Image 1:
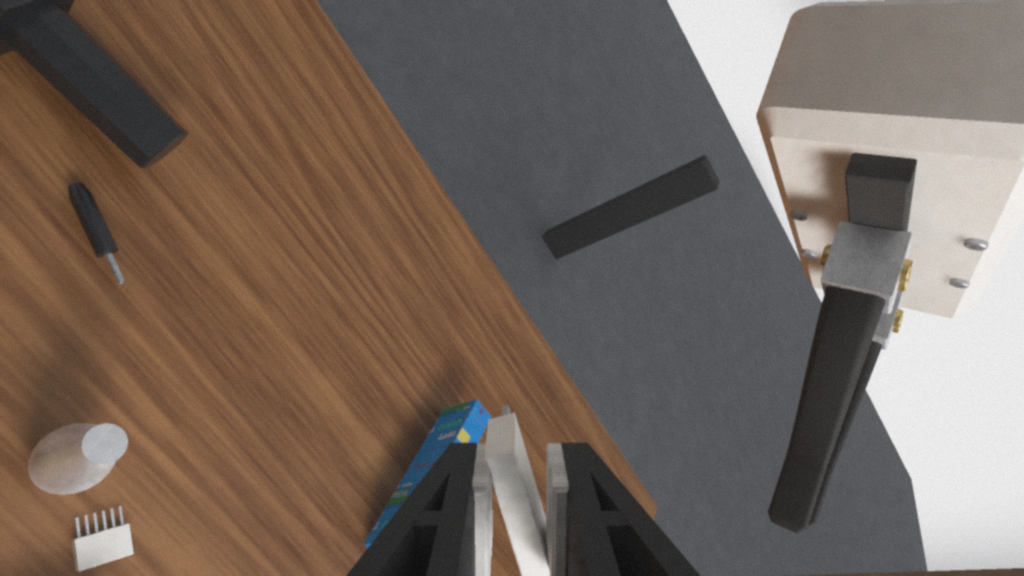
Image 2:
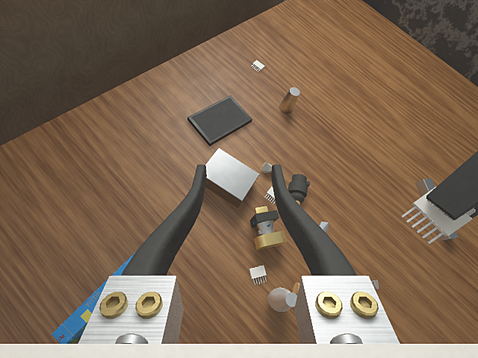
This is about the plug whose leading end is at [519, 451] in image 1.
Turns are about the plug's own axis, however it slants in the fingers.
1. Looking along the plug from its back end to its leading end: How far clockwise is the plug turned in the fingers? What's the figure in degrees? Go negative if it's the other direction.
-16
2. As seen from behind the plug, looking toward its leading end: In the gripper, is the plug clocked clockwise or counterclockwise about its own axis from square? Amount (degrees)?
16° counterclockwise
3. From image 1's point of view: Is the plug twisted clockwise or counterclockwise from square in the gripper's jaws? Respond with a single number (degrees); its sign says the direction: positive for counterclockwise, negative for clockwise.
16
